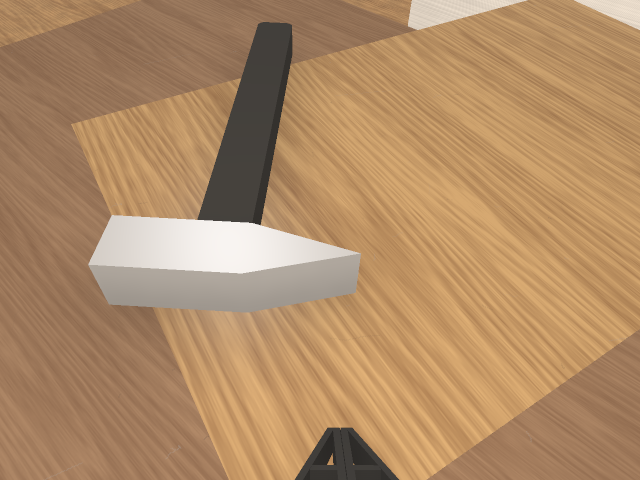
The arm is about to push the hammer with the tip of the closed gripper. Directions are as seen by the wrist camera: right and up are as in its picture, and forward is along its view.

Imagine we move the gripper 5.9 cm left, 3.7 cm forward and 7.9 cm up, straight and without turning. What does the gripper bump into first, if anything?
Nothing

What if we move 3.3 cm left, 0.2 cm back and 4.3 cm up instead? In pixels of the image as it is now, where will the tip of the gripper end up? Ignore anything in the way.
[229, 296]

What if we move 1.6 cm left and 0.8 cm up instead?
[287, 412]

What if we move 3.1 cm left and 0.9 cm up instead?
[237, 407]
